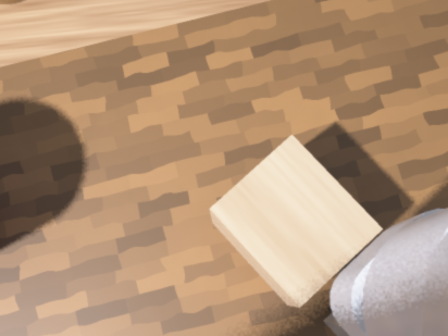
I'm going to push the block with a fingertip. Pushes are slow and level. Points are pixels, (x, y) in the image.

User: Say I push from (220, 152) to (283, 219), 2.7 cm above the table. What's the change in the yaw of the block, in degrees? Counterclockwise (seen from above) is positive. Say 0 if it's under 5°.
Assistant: 0
